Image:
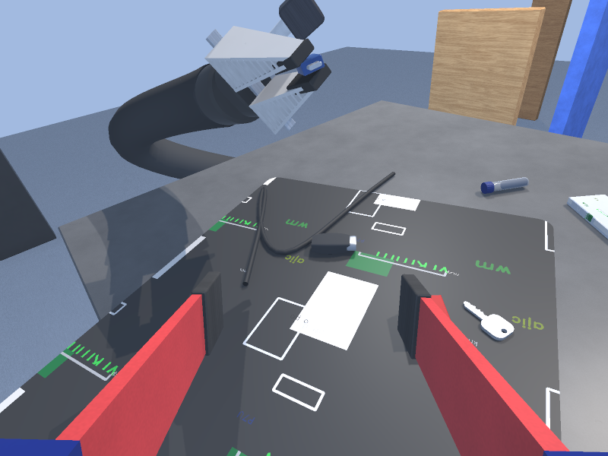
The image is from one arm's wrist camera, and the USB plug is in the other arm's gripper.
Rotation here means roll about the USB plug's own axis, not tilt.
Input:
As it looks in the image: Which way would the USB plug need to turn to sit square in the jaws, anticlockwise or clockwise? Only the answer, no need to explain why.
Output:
Anticlockwise
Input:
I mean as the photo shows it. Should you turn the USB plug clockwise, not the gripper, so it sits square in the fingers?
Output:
No
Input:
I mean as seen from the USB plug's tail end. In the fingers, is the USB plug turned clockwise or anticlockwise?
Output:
Anticlockwise
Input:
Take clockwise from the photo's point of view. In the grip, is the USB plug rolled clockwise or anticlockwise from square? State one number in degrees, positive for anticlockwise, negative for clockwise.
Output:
-19
